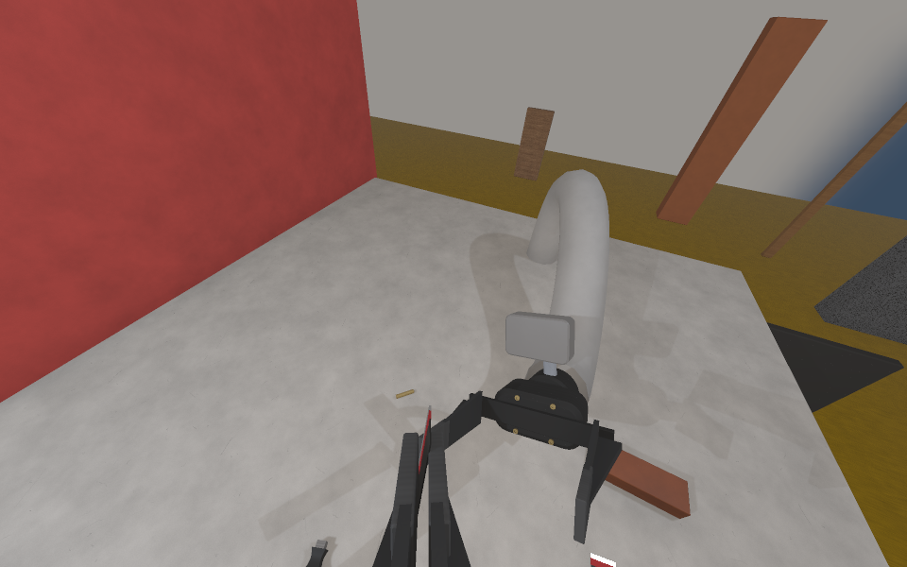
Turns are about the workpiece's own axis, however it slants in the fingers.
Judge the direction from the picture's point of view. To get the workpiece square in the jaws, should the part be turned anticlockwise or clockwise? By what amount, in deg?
10.4 deg anticlockwise
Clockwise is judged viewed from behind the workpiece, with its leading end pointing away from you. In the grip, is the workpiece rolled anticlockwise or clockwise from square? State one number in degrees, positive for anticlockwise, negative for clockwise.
-10.4
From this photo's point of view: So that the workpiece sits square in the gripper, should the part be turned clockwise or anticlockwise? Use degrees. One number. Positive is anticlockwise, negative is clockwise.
10.4
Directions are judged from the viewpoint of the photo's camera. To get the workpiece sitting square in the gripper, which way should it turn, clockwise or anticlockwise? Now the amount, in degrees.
10.4 deg anticlockwise
